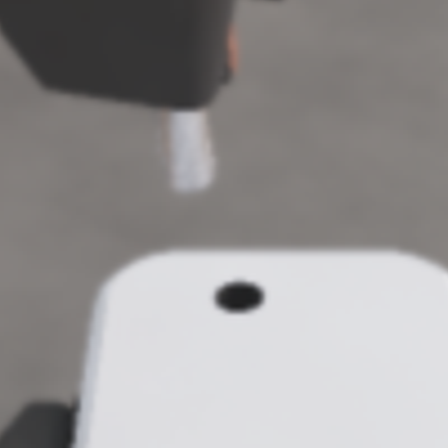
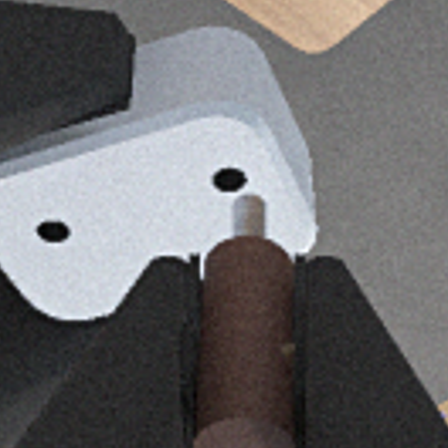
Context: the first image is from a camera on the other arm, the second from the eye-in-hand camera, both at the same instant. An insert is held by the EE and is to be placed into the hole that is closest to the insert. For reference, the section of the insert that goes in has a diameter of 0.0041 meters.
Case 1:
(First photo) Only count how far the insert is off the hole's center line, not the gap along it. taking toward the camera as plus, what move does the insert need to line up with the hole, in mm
+4 mm

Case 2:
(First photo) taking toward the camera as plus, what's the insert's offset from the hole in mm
-4 mm

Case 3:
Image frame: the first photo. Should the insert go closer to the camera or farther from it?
Closer

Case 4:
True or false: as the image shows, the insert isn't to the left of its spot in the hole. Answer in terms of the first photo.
False

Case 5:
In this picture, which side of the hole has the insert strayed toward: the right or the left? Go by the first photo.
It has strayed toward the left.

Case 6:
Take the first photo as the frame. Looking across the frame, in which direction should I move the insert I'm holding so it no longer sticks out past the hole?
To the right.
